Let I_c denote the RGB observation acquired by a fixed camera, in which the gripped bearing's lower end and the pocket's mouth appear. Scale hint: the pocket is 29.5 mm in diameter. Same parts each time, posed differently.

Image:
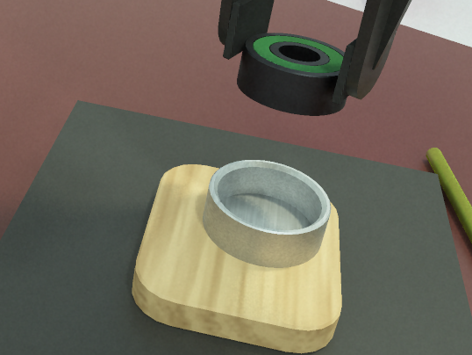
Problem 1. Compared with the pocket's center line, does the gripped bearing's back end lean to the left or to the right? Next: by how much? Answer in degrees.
Left, 1°
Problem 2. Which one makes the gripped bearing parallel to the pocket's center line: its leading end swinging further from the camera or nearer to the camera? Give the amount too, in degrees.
Further, 4°

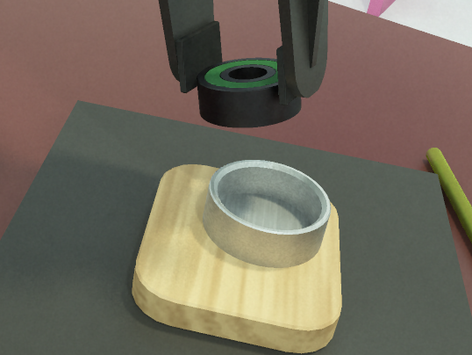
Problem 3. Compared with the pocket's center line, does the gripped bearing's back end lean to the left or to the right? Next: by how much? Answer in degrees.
Left, 15°
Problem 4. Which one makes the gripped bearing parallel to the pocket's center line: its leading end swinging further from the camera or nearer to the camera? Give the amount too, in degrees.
Further, 6°

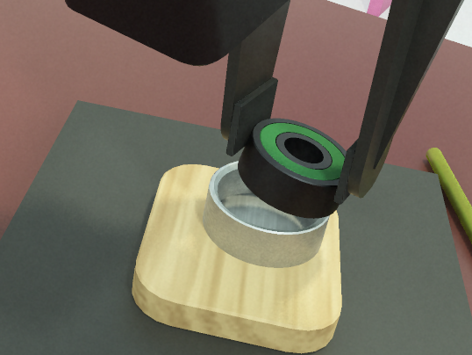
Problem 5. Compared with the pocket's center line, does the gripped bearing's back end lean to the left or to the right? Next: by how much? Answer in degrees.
Right, 10°

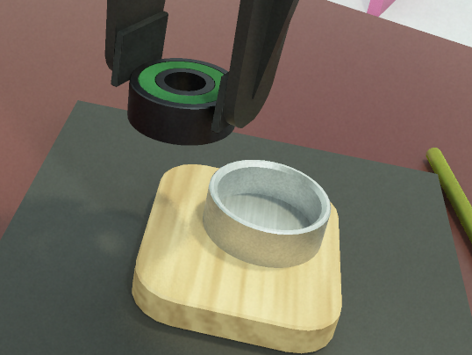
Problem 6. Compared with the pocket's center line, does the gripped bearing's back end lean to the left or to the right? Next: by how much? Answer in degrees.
Left, 4°
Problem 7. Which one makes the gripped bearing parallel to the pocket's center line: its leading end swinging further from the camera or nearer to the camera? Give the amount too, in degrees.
Further, 1°

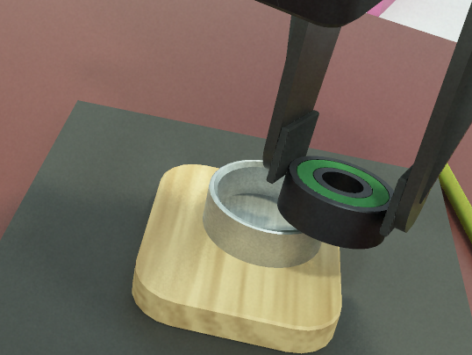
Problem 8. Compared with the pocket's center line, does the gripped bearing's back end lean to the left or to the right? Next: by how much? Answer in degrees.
Right, 2°
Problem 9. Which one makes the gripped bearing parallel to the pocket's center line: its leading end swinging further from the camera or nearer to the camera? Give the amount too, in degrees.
Further, 8°

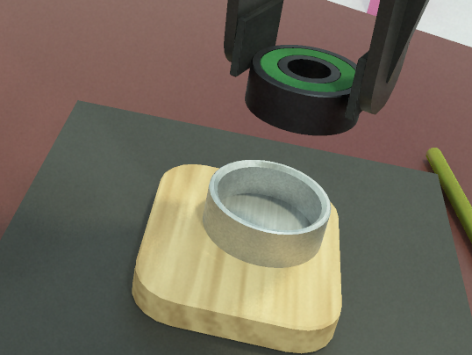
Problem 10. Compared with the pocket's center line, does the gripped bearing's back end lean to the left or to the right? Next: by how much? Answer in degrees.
Left, 2°
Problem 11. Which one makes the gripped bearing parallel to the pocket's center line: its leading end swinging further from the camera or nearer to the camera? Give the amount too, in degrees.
Further, 1°

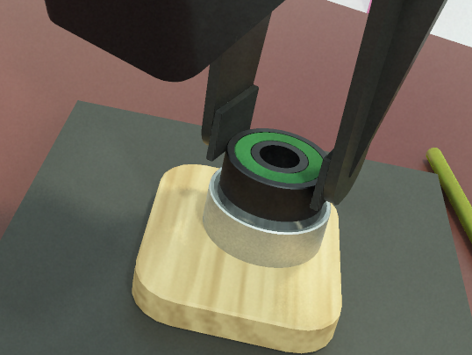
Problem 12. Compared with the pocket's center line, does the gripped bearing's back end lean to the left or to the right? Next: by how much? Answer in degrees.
0°
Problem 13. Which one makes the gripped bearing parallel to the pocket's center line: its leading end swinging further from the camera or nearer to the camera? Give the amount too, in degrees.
0°

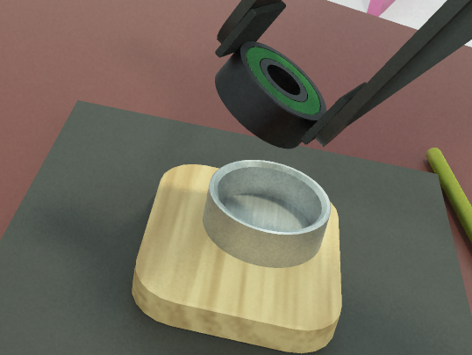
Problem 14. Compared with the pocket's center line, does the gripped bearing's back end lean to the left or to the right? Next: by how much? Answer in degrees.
Right, 26°
